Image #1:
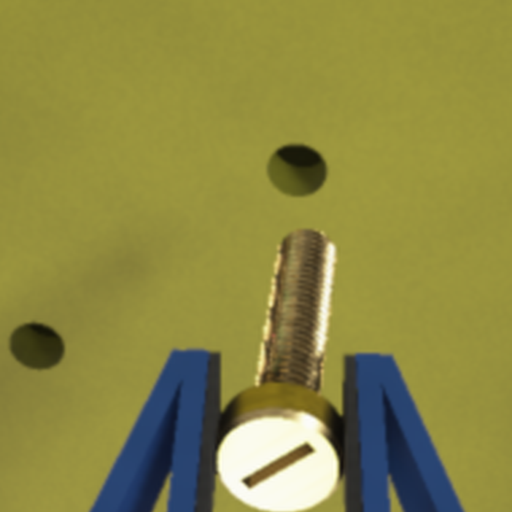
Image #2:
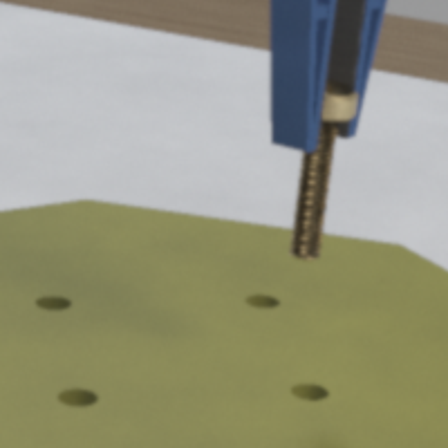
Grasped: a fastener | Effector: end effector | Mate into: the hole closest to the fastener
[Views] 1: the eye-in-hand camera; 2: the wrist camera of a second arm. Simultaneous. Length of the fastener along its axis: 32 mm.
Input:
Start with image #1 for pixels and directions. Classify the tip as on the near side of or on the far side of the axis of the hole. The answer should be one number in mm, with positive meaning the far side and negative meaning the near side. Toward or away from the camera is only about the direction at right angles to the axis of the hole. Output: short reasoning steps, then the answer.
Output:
Image #1: tip at [307, 250], hole at [297, 170]
Image #2: tip at [304, 254], hole at [309, 392]
Let g be the gap along the axis, d the offset away from image #1's camera, and s the offset to the right in image #1
s ≈ 2.5 mm
In image #1 it looks 8.0 mm out along the axis: 0.5 g + 0.87 d - 0.01 s = 8.0
In image #2 it looks 25.1 mm out along the axis: 0.9 g - 0.22 d + 0.37 s = 25.1
Solving: g = 25.5 mm, d = -5.4 mm
Answer: -5.4

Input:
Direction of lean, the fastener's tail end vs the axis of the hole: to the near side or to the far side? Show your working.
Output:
Tip at [307, 250]
30 mm back along its center line: [279, 451]
If it were straight, that would be at [280, 439]
The difference has a component of 12.3 px to the far side
At about 9.3 px/mm, that's 12.3 / 9.3 = 1.3 mm
Its tail end leans asin(1.3 / 30) = 2° that way, so its tip points to the near side
Answer: Far side
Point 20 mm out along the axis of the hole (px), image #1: [281, 262]
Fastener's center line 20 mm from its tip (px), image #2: [318, 151]
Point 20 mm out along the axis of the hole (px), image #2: [319, 294]
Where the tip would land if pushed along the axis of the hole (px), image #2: [293, 379]
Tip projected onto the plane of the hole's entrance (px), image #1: [324, 134]

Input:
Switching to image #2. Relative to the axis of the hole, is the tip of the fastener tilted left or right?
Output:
Left

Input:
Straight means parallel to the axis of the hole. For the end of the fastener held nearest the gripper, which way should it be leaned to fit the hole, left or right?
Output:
left
